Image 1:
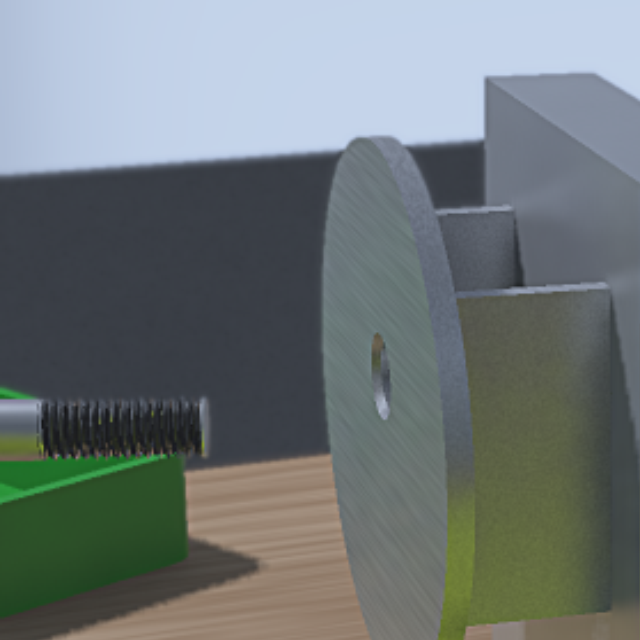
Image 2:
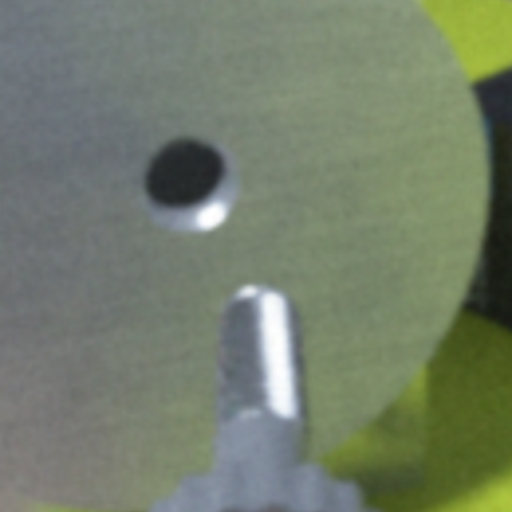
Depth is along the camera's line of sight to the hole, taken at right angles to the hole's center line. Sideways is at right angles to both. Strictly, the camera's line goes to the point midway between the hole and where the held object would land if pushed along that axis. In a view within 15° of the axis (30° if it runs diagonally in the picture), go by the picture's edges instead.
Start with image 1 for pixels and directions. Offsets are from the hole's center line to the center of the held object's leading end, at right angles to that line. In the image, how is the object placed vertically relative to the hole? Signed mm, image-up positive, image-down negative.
-4.8 mm
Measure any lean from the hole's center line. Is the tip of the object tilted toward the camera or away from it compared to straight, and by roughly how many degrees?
Toward the camera, 14°
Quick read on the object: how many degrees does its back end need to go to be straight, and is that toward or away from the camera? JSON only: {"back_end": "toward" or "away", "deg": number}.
{"back_end": "toward", "deg": 14}
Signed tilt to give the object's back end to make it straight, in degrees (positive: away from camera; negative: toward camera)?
-14°
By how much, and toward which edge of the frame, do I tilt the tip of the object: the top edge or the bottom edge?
4° toward the top edge
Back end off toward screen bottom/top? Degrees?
Toward screen top, 4°
